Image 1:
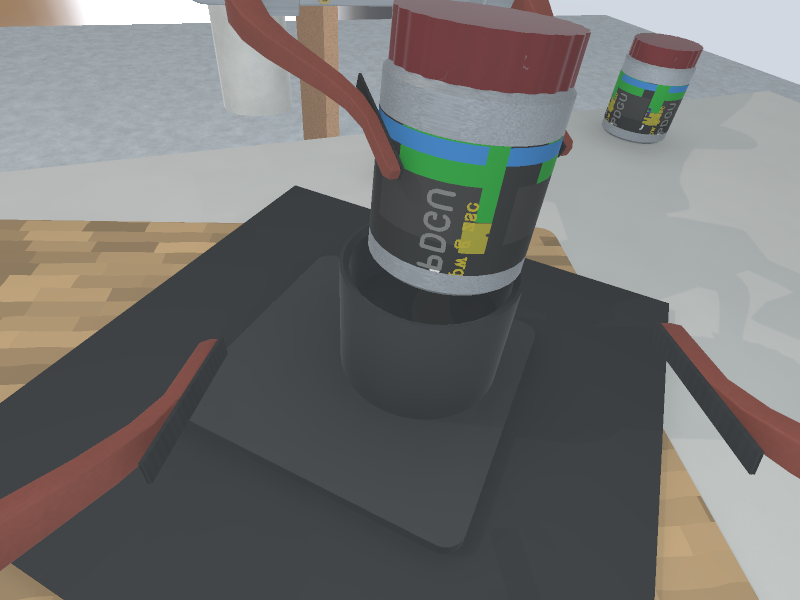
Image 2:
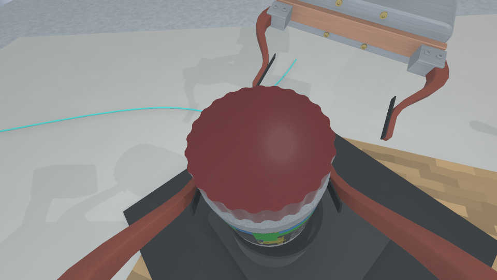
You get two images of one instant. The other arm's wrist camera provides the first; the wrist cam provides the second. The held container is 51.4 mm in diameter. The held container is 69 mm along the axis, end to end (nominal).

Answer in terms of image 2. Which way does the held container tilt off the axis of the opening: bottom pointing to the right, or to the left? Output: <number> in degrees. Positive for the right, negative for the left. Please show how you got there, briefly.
Bottom at (267, 200)
50 mm back along its center line: (261, 163)
If it were straight, that would be at (269, 156)
The difference has a component of 7.3 px to the left
At about 2.43 px/mm, that's 7.3 / 2.43 = 3.0 mm
Its top leans asin(3.0 / 50) = 3° that way, so its bottom points to the right
Final answer: 3
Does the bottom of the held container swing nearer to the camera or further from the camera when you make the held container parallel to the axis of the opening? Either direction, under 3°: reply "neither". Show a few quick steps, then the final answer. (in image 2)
Bottom at (267, 200)
50 mm back along its center line: (261, 163)
If it were straight, that would be at (269, 156)
The difference has a component of 7.1 px nearer to the camera
At about 2.08 px/mm, that's 7.1 / 2.08 = 3.4 mm
Its top leans asin(3.4 / 50) = 4° that way, so its bottom points further from the camera
Final answer: Nearer
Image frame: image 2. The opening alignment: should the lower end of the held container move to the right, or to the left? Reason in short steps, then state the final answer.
Bottom at (267, 200), opening at (273, 202)
Gap along the axis ≈ 3.0 mm
Pushed straight in, it lands at (267, 201)
Its miss has a component of 6.6 px to the left
Scale that way ≈ 1.61 px/mm
Offset = 6.6 / 1.61 = 4.1 mm
Final answer: Right
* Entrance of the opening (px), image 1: (432, 261)
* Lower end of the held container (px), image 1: (444, 252)
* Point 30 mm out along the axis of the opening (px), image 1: (444, 181)
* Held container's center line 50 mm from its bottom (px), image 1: (475, 96)
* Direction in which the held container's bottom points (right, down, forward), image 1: [-0.11, 0.79, 0.60]
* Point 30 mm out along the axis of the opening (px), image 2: (276, 180)
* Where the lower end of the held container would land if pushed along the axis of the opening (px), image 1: (443, 259)
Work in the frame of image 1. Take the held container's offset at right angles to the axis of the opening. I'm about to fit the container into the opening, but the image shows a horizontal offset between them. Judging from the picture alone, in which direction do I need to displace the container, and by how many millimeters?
Left, 3.5 mm.
